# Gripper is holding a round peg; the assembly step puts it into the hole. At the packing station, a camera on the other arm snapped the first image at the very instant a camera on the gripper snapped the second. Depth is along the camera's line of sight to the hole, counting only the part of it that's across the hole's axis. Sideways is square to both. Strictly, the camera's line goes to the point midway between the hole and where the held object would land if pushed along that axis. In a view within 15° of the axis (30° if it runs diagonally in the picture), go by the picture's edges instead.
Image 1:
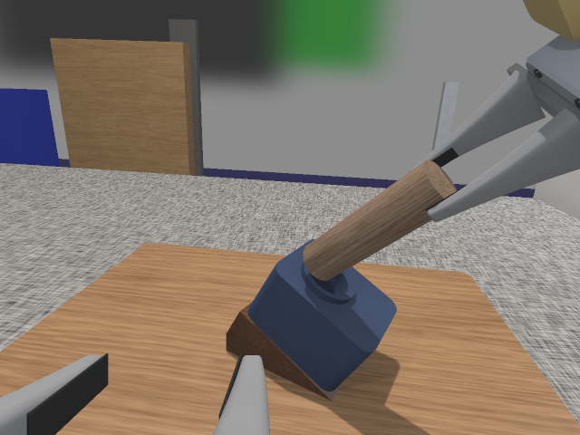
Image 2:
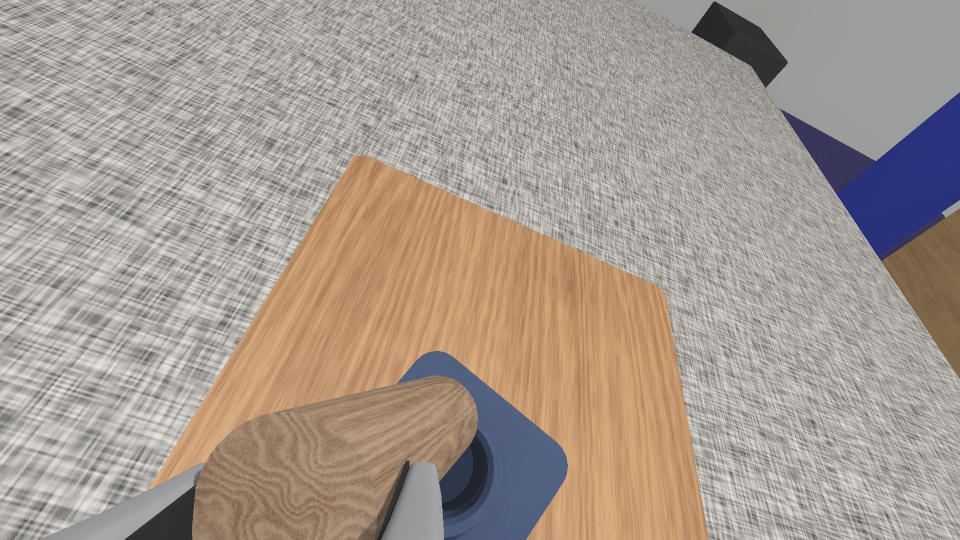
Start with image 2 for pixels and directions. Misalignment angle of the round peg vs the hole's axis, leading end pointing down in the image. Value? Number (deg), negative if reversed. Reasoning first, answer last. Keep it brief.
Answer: Leading end at x=436, y=418
50 mm back along its center line: x=394, y=444
If it were straight, that would be at x=444, y=409
The difference has a component of 34.5 px down in the image
At about 3.96 px/mm, that's 34.5 / 3.96 = 8.7 mm
Its tail end leans asin(8.7 / 50) = 10° that way, so its leading end points up in the image
=> -10
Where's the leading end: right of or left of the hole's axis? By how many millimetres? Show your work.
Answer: Leading end at x=436, y=418, hole at x=442, y=468
Gap along the axis ≈ 12.1 mm
Pushed straight in, it lands at x=435, y=419
Its miss has a component of 8.7 px left
Scale that way ≈ 2.65 px/mm
Offset = 8.7 / 2.65 = 3.3 mm
=> 3.3 mm left
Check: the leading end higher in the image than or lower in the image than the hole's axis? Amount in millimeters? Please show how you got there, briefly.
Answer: Leading end at x=436, y=418, hole at x=442, y=468
Gap along the axis ≈ 12.1 mm
Pushed straight in, it lands at x=435, y=419
Its miss has a component of 49.0 px up in the image
Scale that way ≈ 2.8 px/mm
Offset = 49.0 / 2.8 = 17.5 mm
=> 17.5 mm higher
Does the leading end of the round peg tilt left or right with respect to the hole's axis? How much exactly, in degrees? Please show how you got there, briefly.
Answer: Leading end at x=436, y=418
50 mm back along its center line: x=394, y=444
If it were straight, that would be at x=444, y=409
The difference has a component of 49.0 px left
At about 3.8 px/mm, that's 49.0 / 3.8 = 12.9 mm
Its tail end leans asin(12.9 / 50) = 15° that way, so its leading end points right
=> 15° right
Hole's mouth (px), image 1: x=330, y=275
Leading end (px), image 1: x=319, y=261
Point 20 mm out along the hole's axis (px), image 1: x=343, y=258
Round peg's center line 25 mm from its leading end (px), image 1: x=341, y=246
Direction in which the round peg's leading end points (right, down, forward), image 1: [-0.59, 0.49, 0.64]
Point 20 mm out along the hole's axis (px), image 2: x=445, y=471
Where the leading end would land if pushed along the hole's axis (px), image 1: x=311, y=272
